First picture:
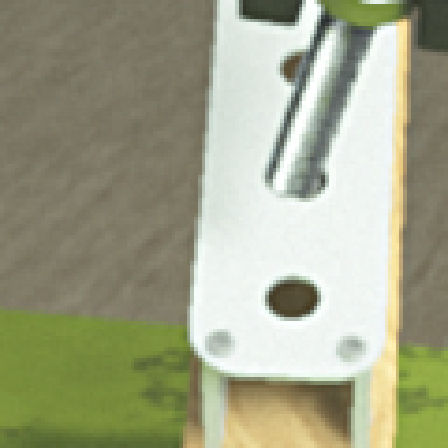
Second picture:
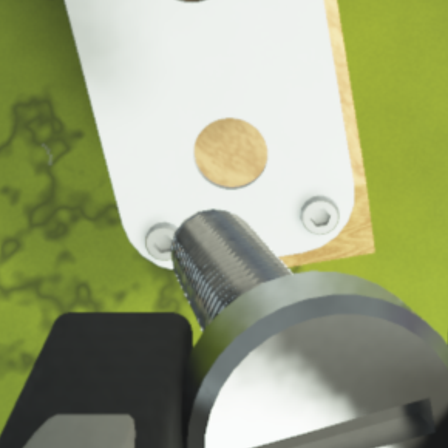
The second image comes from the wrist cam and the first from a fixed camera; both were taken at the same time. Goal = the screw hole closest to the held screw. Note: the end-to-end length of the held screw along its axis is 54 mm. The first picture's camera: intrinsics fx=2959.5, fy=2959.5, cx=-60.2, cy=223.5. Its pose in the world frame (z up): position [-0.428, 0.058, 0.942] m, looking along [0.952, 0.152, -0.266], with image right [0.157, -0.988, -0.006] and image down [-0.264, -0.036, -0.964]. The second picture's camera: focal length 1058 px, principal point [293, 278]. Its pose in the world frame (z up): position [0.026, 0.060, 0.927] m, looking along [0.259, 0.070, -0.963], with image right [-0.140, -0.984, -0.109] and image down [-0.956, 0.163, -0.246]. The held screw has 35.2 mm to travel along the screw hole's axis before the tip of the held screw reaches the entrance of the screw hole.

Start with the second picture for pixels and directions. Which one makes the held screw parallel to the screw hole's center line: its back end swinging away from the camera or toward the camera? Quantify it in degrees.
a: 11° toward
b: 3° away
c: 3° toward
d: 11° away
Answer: d

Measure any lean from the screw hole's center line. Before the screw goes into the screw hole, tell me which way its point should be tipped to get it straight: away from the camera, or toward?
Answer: Toward

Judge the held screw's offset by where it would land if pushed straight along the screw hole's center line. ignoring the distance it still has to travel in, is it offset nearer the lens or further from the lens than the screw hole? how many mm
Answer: further from the lens, 0.7 mm

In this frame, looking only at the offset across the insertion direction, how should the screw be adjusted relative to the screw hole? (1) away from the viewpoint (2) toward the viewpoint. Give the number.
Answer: 2

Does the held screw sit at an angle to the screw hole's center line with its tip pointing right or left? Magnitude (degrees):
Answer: left, 11°
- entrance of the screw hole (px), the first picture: [292, 297]
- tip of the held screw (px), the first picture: [290, 180]
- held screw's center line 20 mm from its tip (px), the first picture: [319, 100]
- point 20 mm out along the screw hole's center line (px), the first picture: [291, 230]
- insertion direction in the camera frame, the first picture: [0.10, 0.60, 0.80]
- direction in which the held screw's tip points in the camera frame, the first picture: [-0.15, 0.65, 0.75]
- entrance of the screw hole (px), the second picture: [230, 154]
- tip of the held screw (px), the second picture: [213, 250]
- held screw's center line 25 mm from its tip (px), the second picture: [254, 313]
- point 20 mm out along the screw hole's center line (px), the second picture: [221, 200]
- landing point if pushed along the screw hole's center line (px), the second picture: [230, 158]
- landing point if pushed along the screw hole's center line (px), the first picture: [291, 300]
